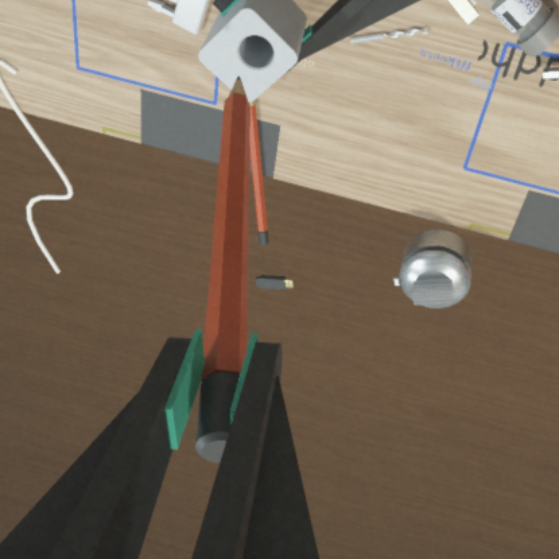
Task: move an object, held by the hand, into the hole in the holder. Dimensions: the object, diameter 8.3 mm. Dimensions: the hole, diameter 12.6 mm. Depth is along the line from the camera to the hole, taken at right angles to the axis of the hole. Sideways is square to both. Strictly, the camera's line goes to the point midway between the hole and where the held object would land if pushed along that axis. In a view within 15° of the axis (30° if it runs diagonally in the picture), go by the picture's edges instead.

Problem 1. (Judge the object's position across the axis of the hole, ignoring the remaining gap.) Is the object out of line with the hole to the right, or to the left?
left
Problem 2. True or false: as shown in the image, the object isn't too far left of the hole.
False
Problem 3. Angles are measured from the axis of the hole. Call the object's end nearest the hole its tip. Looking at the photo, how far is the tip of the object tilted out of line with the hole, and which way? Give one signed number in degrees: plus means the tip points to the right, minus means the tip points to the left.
-7°
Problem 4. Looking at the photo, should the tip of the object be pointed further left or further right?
It should be pointed further right.
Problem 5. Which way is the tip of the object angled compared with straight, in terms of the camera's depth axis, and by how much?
Away from the camera, 6°
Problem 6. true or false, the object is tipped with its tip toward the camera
false
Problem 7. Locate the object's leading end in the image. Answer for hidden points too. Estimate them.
(238, 76)
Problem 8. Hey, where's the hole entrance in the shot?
(256, 52)
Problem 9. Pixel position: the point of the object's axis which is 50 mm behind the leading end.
(235, 152)
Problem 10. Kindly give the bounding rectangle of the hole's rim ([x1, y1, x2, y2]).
[238, 35, 273, 68]
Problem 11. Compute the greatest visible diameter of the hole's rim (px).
36 px
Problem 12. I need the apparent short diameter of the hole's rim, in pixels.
31 px
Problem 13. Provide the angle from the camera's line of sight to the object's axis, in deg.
24°
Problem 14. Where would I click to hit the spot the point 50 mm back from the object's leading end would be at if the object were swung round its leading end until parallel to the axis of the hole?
(208, 159)
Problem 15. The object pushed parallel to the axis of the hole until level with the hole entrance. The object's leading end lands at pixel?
(248, 50)
